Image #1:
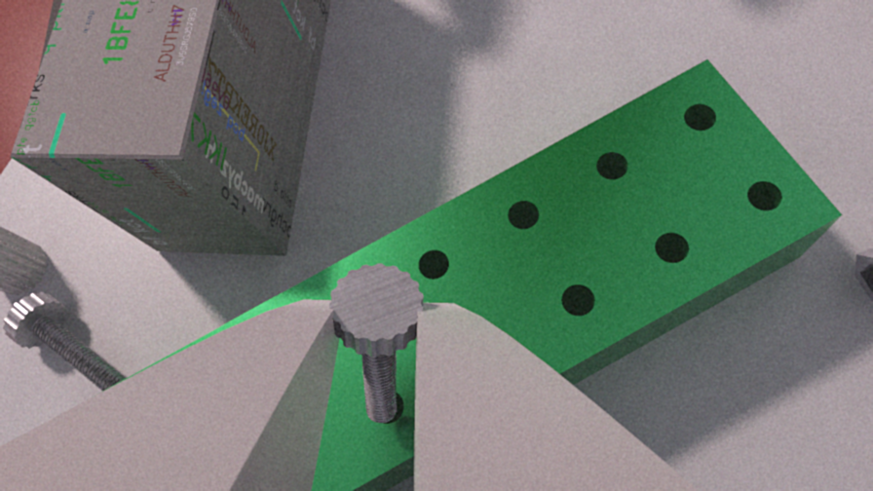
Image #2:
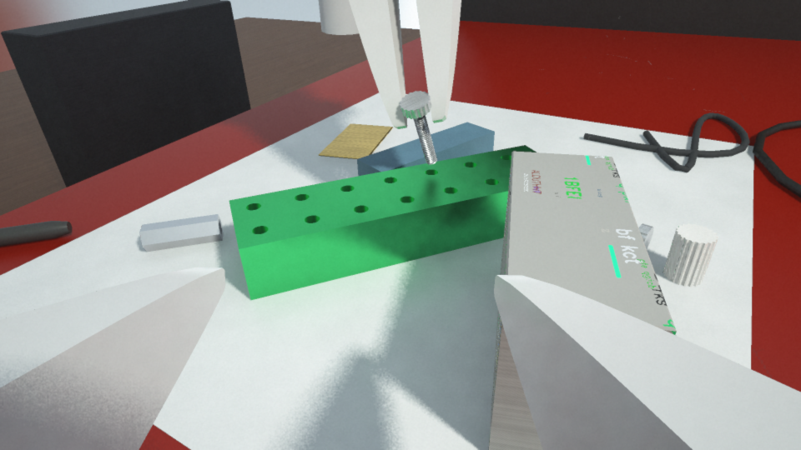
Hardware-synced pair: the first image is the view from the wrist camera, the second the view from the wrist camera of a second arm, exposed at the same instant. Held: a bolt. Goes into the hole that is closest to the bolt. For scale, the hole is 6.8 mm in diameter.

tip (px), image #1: (381, 409)
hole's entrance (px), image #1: (387, 406)
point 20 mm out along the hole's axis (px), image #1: (362, 391)
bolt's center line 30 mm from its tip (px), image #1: (377, 326)
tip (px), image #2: (431, 161)
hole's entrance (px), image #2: (431, 172)
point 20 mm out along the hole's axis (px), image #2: (431, 135)
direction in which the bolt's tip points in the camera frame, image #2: [0.25, 0.63, 0.74]
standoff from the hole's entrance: 5.6 mm
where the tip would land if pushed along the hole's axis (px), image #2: (431, 171)
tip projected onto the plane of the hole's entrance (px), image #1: (387, 413)

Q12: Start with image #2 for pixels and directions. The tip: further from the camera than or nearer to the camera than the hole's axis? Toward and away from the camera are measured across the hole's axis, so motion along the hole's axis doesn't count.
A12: further

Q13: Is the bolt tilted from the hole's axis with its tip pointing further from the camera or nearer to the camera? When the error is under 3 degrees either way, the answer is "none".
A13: further

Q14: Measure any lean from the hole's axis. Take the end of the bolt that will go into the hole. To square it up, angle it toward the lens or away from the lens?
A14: Toward the lens

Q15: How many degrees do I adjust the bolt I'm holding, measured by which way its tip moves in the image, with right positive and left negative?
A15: -12°

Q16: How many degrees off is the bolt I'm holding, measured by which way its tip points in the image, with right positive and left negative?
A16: 12°
